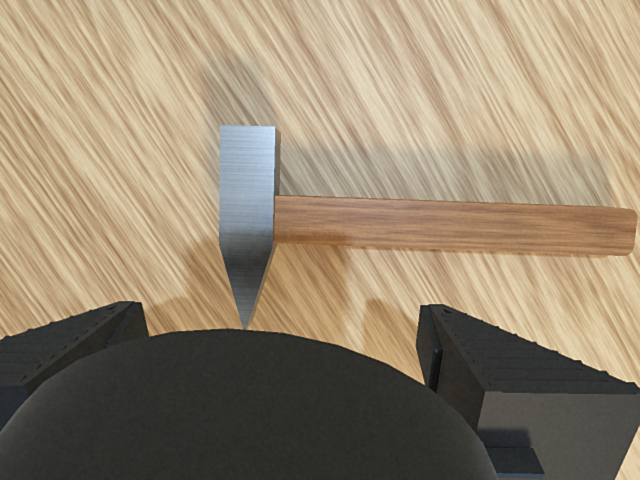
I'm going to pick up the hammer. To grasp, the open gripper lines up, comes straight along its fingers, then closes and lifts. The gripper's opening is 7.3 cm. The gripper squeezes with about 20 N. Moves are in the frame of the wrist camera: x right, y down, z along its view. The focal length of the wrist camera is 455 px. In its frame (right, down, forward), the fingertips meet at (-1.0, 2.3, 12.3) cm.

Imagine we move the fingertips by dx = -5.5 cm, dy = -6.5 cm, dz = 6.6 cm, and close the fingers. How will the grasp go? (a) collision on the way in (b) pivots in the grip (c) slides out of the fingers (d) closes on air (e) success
a

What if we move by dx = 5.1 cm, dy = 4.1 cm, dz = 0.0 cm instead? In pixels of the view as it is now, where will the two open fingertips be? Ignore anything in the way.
(334, 472) and (606, 477)
